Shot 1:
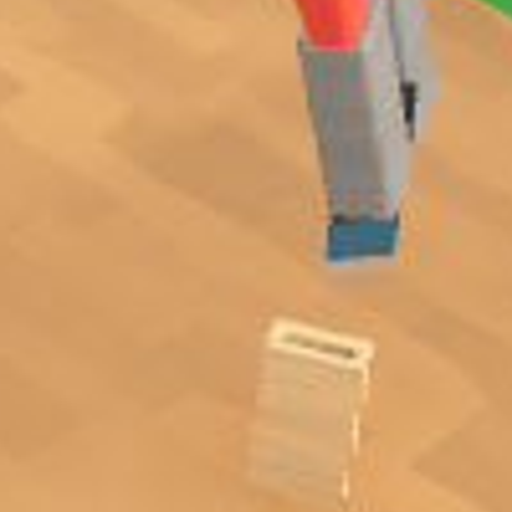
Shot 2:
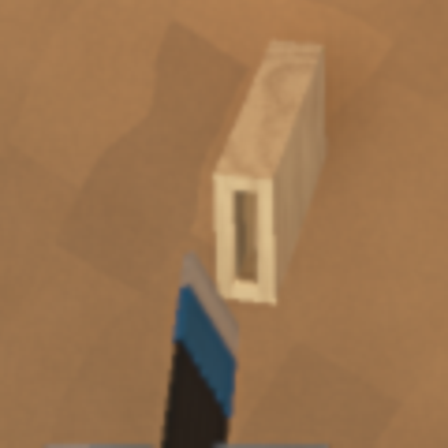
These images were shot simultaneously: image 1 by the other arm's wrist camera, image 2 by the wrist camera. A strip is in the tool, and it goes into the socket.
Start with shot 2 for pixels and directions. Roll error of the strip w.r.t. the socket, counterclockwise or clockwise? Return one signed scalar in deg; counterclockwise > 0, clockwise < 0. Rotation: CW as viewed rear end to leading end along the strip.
+26
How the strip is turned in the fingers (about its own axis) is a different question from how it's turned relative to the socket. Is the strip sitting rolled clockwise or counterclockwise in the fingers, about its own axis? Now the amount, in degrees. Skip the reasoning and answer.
Counterclockwise, 26 deg
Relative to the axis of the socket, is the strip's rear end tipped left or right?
Right
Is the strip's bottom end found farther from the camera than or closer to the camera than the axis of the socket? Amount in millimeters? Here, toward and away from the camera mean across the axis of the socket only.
Closer, 2.6 mm
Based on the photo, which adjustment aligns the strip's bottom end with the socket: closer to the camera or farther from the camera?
Farther
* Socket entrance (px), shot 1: (320, 344)
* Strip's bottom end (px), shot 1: (356, 278)
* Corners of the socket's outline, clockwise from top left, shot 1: (286, 329), (358, 348), (354, 358), (282, 339)
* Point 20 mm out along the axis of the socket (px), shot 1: (343, 205)
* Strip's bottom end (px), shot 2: (211, 290)
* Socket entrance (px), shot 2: (244, 239)
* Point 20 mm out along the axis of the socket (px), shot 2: (180, 405)
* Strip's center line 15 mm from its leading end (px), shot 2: (197, 430)
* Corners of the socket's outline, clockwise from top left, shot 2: (232, 192), (254, 195), (256, 285), (235, 282)
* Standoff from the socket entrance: 10.6 mm
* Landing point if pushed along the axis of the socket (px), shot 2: (244, 209)
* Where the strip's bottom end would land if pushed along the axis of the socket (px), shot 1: (344, 350)
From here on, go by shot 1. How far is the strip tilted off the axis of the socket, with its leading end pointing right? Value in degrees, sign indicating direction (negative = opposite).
+2
